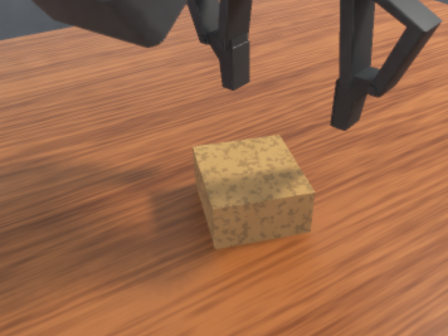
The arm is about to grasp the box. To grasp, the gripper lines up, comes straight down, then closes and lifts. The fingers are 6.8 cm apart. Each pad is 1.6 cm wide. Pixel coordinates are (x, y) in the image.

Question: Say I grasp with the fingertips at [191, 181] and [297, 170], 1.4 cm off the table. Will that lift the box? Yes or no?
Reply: Yes
